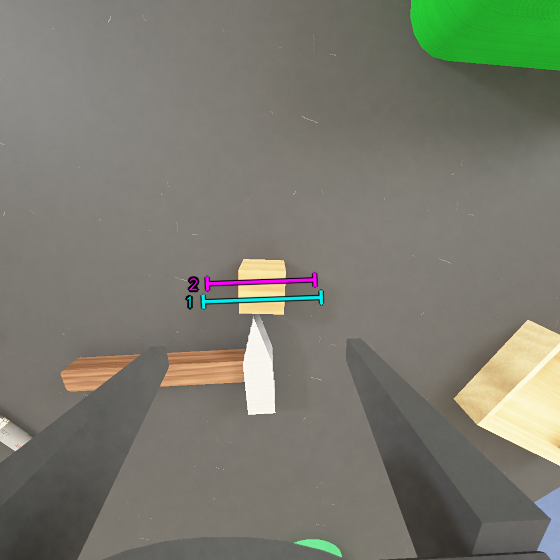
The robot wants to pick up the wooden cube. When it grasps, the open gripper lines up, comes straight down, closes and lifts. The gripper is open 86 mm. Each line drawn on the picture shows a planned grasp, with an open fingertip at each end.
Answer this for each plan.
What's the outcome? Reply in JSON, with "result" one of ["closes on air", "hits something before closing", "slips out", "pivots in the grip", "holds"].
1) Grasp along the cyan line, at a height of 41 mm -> {"result": "closes on air"}
